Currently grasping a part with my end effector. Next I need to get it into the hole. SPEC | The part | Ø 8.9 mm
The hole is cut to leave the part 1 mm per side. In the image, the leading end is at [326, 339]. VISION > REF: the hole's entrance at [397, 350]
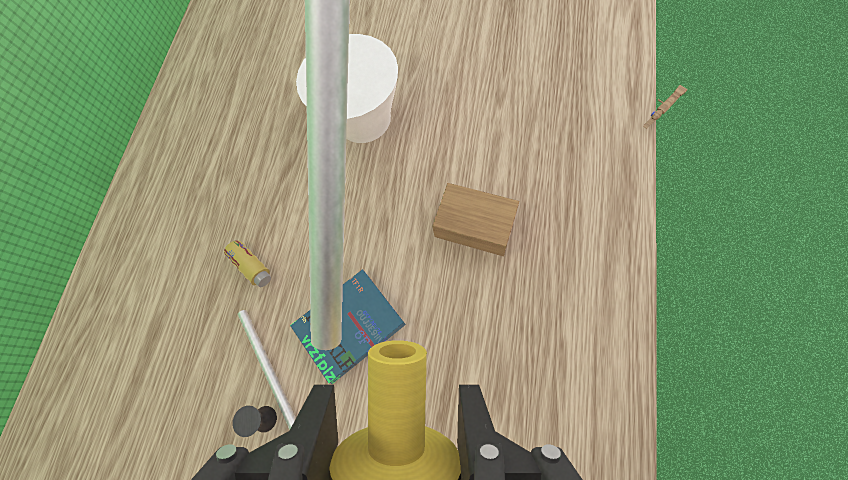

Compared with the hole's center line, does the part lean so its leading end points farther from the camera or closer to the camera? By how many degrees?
farther, 21 degrees
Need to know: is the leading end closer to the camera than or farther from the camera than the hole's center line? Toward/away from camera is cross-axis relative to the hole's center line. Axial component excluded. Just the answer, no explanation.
farther
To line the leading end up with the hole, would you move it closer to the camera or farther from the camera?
closer
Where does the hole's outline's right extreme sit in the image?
[415, 350]
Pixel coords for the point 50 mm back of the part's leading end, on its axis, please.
[326, 185]
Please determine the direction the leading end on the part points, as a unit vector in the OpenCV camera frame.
[-0.11, 0.87, 0.48]
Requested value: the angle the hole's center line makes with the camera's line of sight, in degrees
67 degrees
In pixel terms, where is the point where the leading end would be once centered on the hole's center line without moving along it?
[397, 345]
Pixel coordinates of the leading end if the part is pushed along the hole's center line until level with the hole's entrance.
[326, 345]
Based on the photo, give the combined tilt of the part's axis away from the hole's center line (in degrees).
21 degrees
